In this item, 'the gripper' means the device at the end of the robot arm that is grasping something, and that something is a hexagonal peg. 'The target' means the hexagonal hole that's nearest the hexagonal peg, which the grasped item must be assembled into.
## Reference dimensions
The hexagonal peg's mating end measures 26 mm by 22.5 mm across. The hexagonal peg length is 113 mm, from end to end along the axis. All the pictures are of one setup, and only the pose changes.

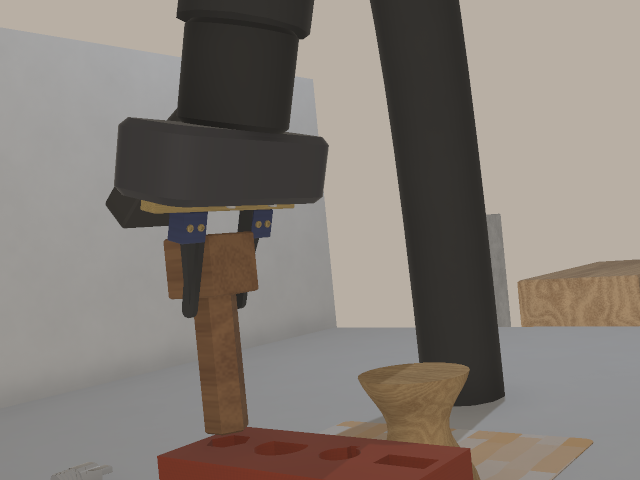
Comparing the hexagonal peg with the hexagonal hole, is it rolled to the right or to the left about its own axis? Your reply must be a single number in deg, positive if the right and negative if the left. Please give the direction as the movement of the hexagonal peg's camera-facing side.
0.0
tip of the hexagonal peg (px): (227, 430)

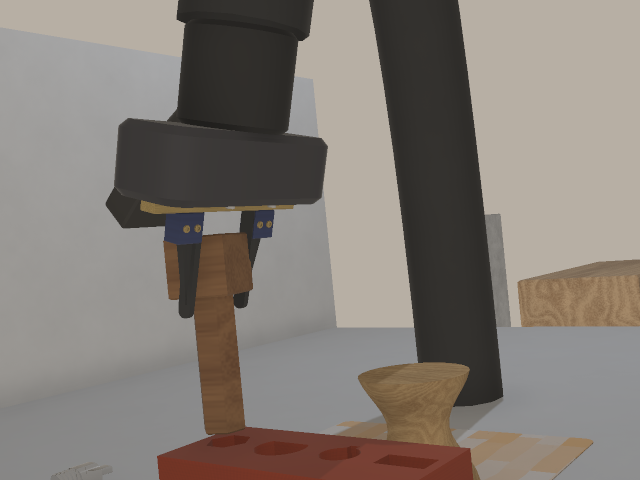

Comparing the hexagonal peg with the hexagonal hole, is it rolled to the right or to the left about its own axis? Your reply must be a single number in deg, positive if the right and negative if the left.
+19.2
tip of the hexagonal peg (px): (225, 429)
